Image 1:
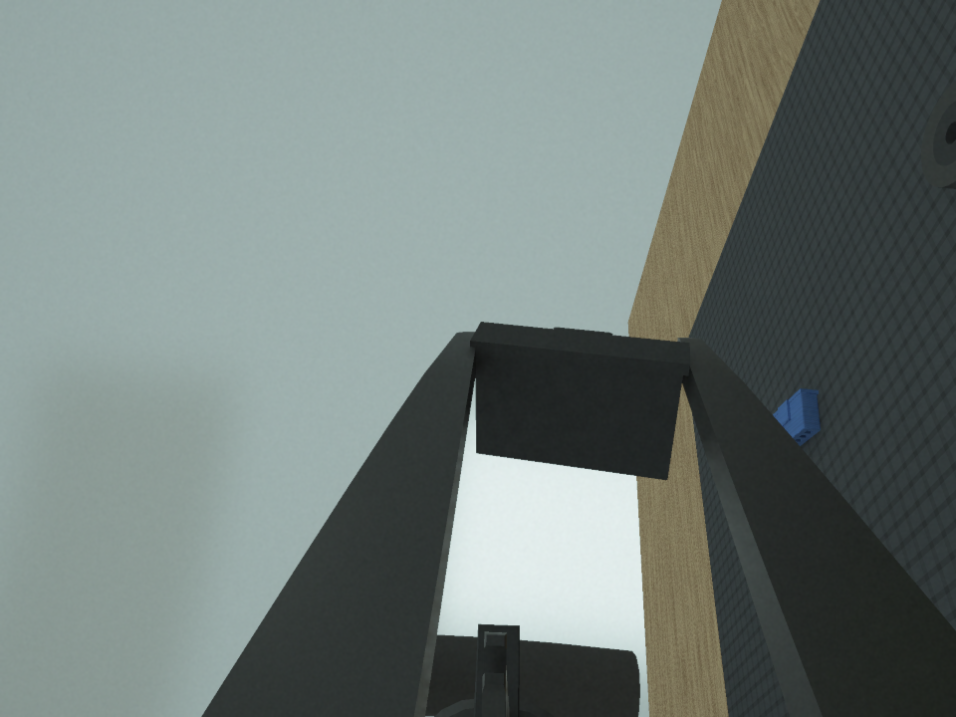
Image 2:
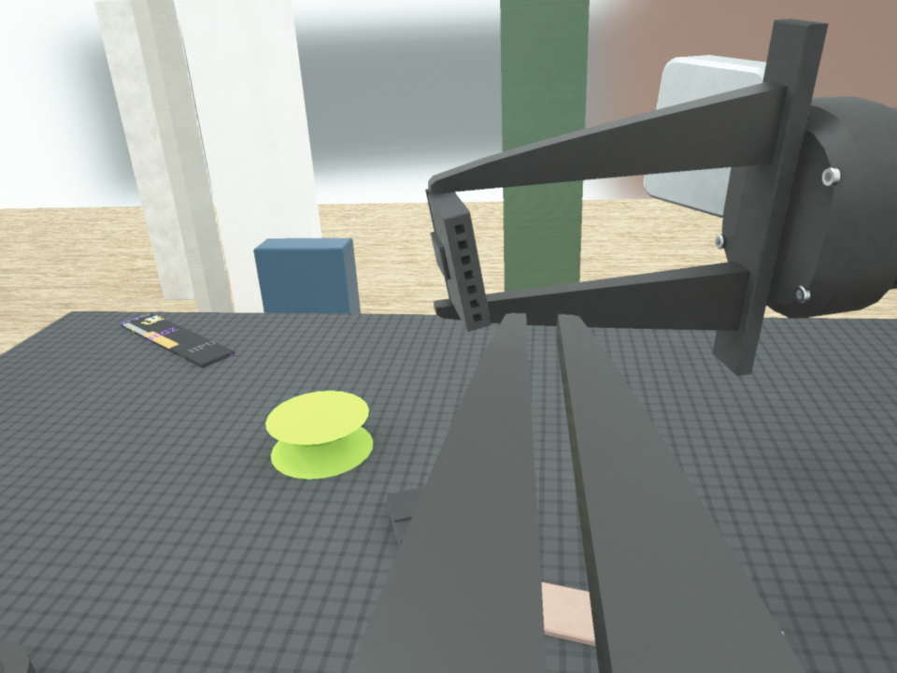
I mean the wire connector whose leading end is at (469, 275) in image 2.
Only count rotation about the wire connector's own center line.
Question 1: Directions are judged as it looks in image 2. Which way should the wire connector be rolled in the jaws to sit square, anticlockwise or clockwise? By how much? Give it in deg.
clockwise, 10°
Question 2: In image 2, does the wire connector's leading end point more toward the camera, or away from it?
toward
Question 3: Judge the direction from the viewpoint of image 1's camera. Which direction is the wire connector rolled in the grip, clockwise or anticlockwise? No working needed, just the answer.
clockwise
